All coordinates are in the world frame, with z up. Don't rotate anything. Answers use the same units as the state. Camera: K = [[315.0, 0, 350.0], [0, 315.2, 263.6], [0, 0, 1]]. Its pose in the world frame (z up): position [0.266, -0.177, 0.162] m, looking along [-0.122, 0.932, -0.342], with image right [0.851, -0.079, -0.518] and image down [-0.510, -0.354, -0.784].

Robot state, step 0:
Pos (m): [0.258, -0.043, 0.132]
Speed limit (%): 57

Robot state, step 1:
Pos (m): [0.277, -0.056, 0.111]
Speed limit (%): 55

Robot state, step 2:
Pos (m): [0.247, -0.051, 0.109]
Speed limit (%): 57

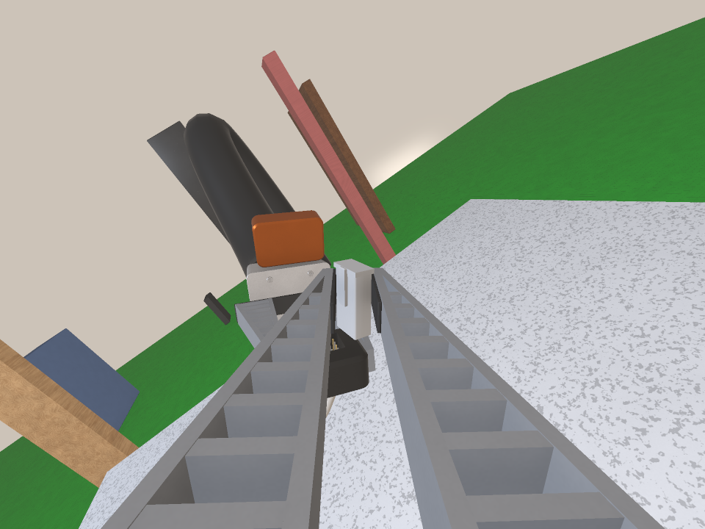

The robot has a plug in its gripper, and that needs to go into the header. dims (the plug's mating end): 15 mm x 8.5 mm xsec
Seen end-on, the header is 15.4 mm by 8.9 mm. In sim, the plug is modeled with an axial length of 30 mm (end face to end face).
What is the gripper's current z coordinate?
0.109 m
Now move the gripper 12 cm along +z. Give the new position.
[0.247, -0.051, 0.229]
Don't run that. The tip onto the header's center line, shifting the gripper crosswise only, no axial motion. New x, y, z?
[0.238, -0.039, 0.113]
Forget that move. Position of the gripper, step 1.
[0.277, -0.056, 0.111]
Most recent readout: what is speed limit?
57%
